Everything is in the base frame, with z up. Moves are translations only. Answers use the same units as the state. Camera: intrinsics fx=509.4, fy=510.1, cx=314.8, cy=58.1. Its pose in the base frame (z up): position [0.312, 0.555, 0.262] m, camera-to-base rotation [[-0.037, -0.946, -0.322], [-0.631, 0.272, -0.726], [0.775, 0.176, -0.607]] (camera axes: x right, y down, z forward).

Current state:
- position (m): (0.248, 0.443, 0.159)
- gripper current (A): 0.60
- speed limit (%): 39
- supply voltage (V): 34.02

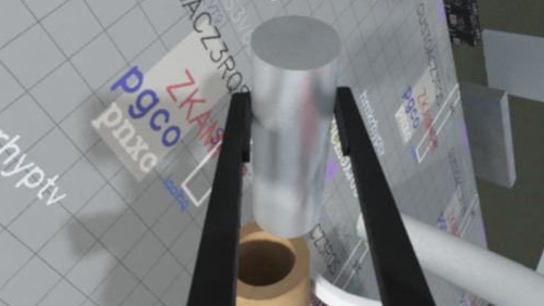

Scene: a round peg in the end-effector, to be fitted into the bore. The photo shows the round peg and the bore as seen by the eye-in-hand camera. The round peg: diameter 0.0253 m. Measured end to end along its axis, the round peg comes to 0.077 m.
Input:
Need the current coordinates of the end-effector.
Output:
(0.248, 0.443, 0.159)

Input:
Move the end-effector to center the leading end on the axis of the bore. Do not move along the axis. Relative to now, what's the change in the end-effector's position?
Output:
(0.000, 0.008, -0.006)
